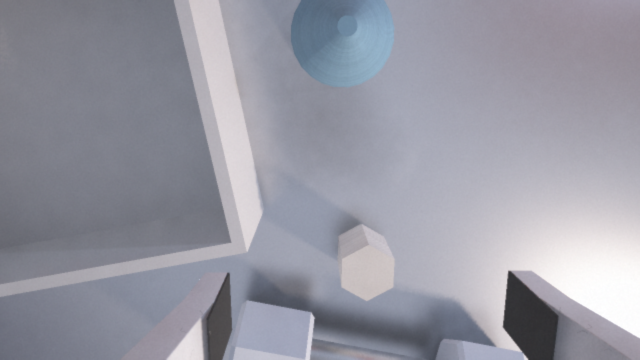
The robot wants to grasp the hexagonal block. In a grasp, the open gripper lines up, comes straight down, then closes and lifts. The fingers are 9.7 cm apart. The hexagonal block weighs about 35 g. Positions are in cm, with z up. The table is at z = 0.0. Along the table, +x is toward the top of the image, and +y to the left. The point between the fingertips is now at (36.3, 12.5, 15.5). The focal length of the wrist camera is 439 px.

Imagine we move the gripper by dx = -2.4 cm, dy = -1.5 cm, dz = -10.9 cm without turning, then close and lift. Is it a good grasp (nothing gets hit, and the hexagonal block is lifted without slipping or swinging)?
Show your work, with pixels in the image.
Open fingertips: (289, 251) and (449, 250)
Their height above the table: 4.7 cm
Way in: clear.
Between the pads: nothing. They close 0.4 cm short of it.
Answer: No.

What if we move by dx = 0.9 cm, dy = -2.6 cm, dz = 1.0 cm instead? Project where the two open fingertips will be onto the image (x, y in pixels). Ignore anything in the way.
(304, 289) and (599, 287)

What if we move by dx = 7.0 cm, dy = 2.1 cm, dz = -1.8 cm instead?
(172, 97) and (442, 97)
